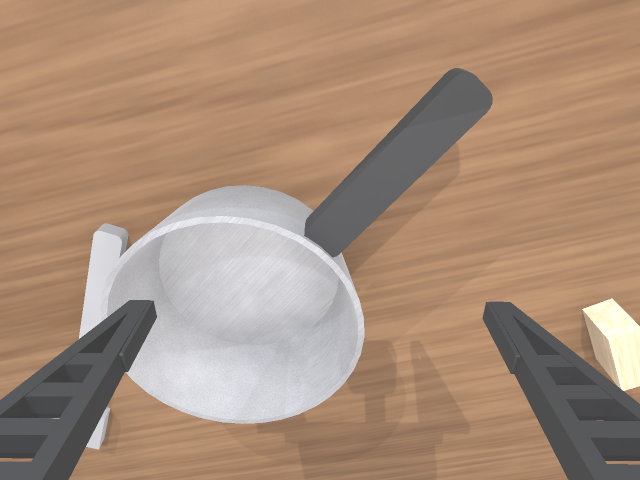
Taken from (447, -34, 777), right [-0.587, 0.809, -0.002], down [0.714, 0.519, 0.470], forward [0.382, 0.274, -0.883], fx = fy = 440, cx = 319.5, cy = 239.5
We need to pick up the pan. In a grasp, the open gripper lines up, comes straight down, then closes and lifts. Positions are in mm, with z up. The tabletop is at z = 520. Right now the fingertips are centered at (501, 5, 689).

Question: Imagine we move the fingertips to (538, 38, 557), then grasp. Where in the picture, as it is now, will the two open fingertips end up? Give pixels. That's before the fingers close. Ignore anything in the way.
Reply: (257, 237) and (400, 238)

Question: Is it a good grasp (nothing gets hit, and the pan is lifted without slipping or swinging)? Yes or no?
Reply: No
